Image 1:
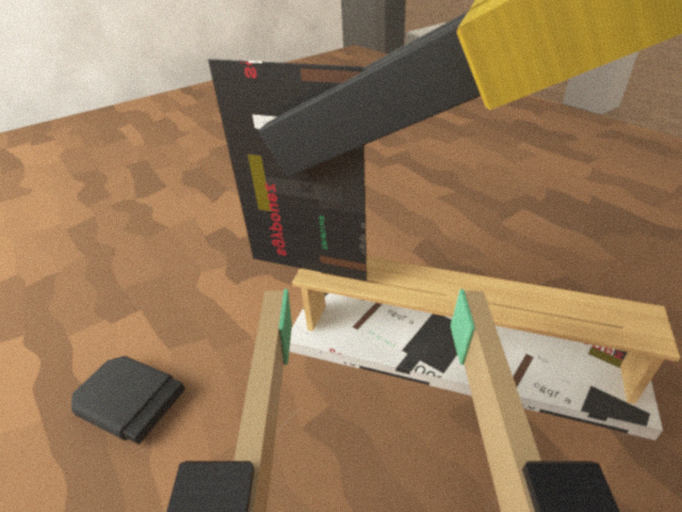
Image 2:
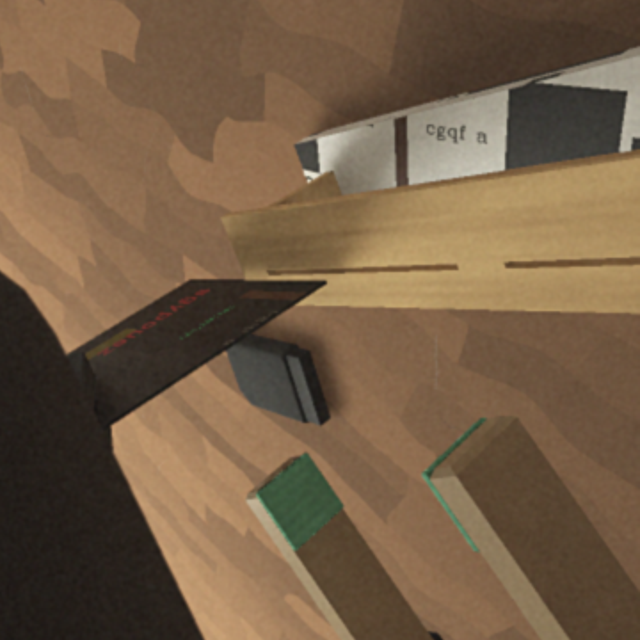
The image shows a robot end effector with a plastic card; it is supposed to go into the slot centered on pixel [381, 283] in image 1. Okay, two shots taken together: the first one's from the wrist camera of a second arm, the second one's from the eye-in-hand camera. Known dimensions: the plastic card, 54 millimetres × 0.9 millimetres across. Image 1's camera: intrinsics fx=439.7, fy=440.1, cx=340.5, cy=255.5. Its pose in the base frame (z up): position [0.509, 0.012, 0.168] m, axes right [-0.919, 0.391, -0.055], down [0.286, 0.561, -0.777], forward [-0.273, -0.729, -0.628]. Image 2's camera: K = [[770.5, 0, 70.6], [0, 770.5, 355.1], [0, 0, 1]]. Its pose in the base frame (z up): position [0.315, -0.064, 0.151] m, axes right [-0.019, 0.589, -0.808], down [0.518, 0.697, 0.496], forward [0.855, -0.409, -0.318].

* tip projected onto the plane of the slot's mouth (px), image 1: (308,272)
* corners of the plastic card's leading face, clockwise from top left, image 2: (193,278), (322,279), (323,283), (194,281)
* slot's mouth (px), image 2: (348,270)
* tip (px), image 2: (250,280)
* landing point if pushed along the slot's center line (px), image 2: (255,277)
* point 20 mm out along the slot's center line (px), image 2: (281,315)
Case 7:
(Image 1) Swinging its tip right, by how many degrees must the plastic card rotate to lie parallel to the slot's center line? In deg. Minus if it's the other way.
0
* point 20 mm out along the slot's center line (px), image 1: (381,245)
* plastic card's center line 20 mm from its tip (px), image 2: (191,318)
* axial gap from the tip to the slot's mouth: 2 mm
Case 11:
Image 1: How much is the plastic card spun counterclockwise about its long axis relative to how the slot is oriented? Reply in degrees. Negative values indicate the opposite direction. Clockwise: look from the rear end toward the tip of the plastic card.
-1
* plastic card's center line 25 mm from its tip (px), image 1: (301,222)
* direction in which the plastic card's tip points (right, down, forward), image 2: [0.81, -0.49, 0.32]
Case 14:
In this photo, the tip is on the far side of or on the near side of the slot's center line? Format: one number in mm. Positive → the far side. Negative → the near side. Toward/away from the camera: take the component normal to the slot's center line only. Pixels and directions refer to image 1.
+11
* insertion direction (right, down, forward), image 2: [0.81, -0.50, 0.32]
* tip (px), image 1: (307,269)
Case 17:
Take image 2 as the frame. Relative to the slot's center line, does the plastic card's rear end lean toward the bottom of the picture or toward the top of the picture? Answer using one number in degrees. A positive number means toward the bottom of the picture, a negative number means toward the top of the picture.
0
